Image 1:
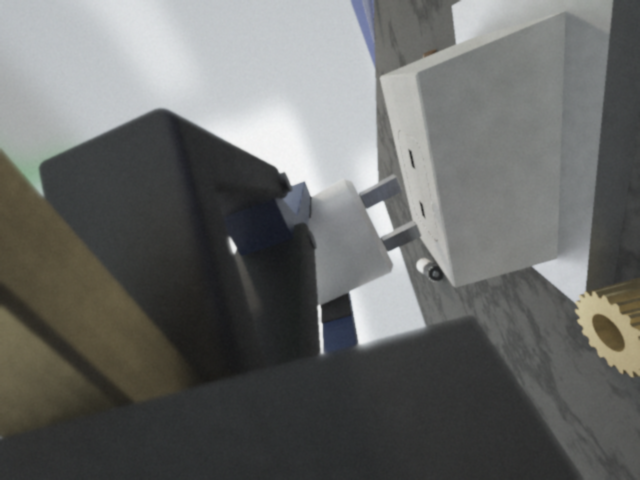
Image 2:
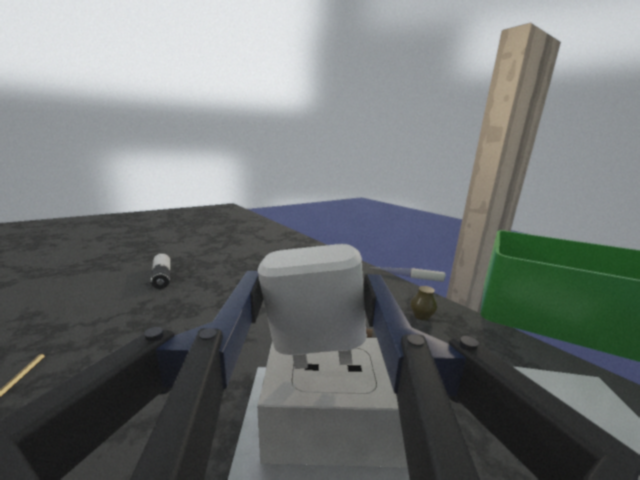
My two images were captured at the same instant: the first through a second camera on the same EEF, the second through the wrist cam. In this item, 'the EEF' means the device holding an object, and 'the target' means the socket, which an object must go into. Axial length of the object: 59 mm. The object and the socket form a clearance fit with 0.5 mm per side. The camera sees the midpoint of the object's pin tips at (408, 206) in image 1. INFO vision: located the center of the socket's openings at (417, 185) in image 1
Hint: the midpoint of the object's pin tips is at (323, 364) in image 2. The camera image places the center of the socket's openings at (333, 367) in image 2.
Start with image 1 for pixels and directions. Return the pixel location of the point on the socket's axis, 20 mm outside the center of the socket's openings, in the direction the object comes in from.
(368, 202)

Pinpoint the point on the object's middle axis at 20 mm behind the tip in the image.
(363, 229)

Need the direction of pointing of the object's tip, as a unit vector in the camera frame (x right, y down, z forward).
[0.87, -0.44, -0.21]

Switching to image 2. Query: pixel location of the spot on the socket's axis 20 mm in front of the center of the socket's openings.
(335, 335)

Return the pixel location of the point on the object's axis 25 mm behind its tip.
(317, 322)

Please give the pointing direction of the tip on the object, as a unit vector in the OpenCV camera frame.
[0.12, 0.92, 0.38]

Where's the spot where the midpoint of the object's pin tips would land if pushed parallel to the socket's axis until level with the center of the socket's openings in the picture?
(323, 373)

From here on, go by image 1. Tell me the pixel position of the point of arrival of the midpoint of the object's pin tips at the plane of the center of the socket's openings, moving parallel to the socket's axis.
(423, 201)

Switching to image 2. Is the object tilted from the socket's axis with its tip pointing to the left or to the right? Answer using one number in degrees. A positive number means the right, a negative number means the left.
+8

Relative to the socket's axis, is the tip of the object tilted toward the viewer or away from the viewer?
Away

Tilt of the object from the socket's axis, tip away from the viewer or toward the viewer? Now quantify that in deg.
3° away

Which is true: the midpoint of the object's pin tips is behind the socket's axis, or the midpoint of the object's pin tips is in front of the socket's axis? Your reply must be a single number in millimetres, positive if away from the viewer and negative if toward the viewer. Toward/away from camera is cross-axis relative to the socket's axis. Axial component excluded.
-4.8

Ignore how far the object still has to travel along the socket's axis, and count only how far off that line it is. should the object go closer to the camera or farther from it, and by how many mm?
farther from the camera, 4.8 mm
